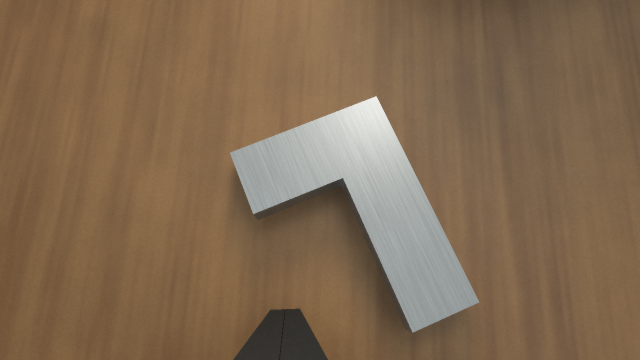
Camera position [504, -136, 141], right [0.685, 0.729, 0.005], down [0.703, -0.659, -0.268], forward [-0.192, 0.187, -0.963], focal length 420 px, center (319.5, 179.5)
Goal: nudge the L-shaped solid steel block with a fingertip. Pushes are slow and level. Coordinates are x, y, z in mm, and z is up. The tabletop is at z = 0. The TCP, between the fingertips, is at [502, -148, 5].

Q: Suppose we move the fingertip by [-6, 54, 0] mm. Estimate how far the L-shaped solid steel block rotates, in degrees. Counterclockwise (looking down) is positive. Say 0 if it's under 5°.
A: 29

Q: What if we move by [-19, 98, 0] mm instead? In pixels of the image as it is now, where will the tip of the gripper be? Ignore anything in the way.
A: [454, 81]

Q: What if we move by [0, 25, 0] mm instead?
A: [344, 262]
